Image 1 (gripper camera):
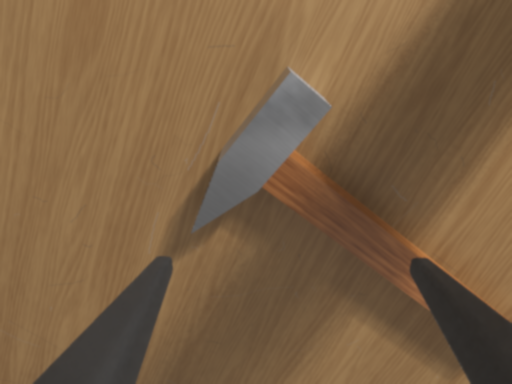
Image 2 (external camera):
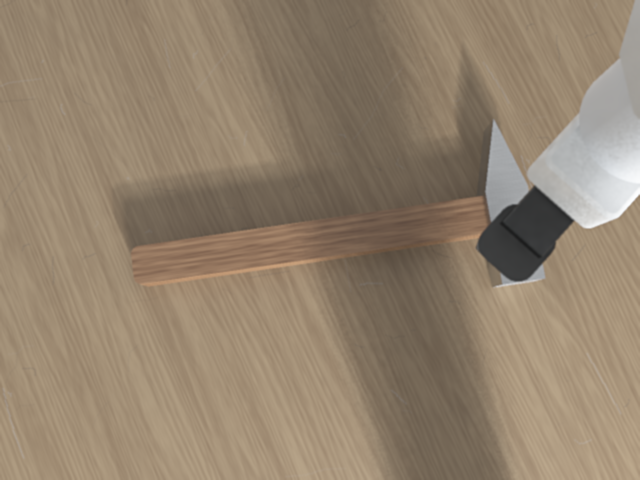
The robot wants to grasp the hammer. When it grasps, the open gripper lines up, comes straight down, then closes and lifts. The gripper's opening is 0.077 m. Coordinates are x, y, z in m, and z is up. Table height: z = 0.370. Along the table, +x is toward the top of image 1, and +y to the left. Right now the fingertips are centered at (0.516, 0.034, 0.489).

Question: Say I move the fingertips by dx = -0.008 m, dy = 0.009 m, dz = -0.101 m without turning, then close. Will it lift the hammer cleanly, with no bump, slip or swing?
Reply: No
